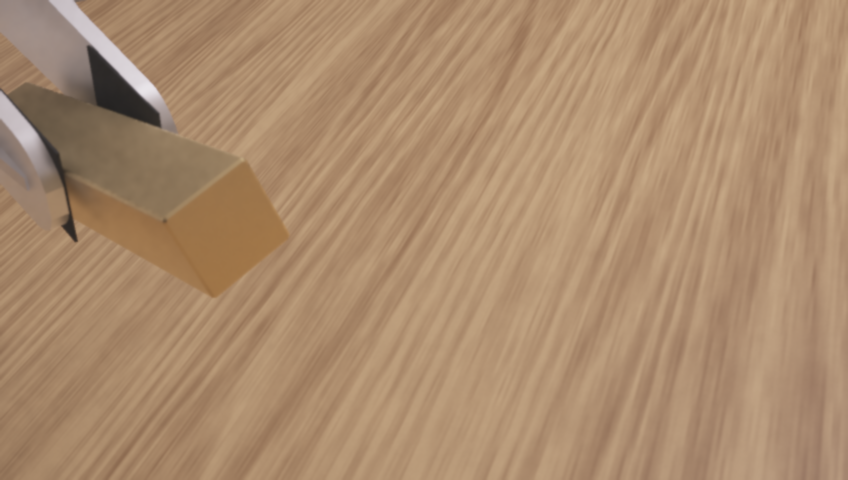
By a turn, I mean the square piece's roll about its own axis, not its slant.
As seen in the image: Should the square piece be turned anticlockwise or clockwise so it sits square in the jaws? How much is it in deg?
clockwise, 14°
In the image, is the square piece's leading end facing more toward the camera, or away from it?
toward
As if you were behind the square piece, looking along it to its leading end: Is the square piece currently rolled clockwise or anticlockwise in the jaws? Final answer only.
clockwise
